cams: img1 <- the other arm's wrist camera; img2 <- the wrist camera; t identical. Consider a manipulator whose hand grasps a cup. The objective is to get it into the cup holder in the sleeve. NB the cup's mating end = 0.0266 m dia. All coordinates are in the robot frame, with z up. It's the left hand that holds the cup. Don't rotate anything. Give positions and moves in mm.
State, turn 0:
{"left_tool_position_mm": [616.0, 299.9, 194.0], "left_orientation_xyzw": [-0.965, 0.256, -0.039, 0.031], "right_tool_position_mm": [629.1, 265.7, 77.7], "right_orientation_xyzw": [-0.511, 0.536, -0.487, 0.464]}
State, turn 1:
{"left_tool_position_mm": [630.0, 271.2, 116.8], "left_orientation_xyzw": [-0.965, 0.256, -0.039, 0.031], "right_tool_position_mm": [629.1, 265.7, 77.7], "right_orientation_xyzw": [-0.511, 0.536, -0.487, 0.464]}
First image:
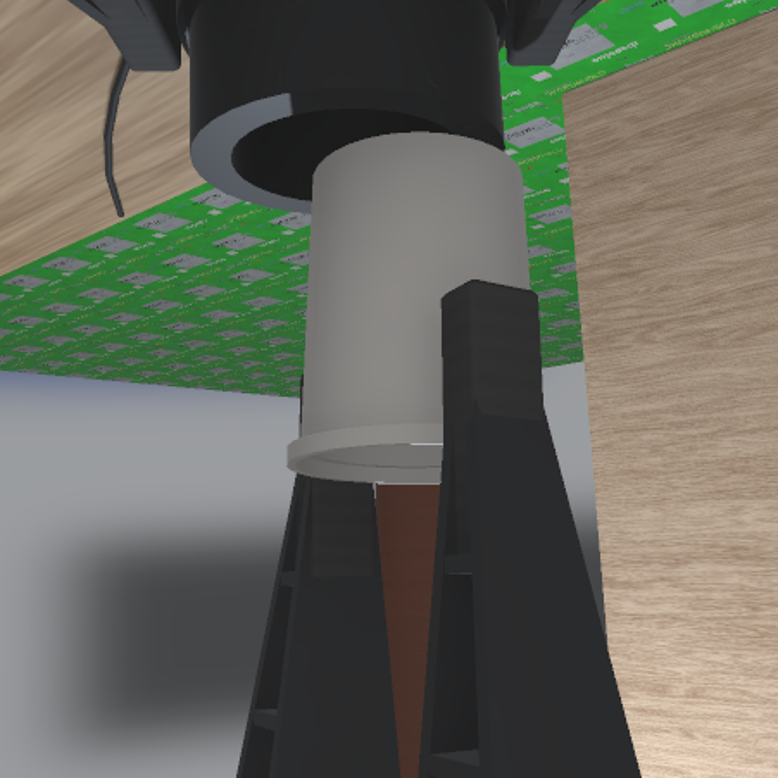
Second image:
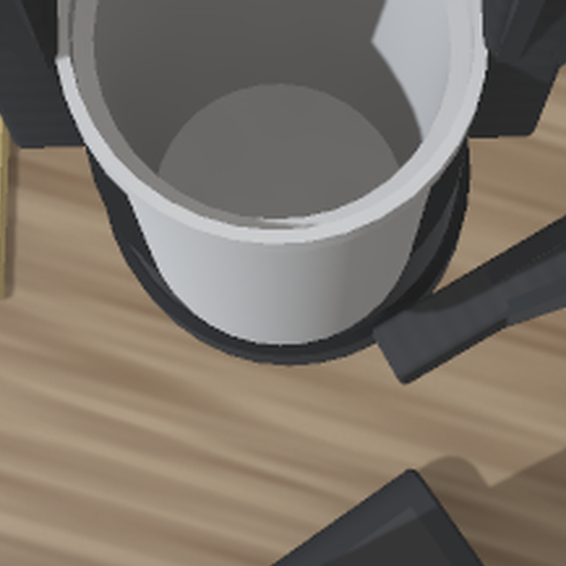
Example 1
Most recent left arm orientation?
[-0.965, 0.256, -0.039, 0.031]
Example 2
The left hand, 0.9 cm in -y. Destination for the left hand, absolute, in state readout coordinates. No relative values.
[630.0, 262.2, 116.8]
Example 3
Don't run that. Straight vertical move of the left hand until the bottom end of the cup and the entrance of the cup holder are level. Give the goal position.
[630.0, 271.2, 115.2]
